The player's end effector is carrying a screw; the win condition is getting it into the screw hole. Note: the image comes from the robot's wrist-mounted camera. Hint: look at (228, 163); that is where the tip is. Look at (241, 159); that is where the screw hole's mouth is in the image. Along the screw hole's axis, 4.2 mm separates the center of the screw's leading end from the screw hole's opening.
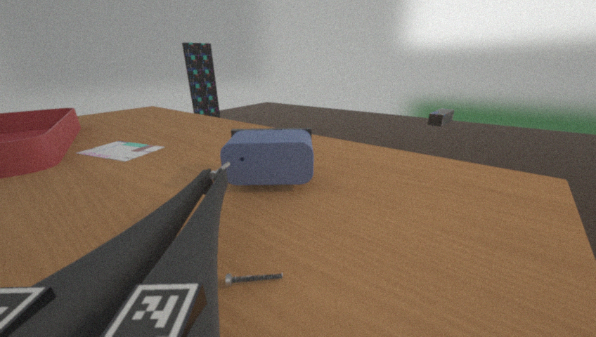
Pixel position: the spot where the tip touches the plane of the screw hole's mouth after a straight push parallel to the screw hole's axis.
(229, 161)

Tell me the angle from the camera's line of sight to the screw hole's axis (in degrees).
24

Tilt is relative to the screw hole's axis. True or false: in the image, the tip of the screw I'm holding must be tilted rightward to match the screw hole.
False

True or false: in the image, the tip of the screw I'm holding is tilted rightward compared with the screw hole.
True

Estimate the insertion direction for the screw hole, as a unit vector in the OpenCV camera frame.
[0.02, -0.37, 0.93]

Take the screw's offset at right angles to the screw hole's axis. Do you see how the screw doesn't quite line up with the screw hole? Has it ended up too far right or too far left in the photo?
It's ended up too far left.

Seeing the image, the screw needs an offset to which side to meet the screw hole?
The right

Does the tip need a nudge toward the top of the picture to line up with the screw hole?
yes

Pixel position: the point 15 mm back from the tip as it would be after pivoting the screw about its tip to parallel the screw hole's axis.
(222, 171)
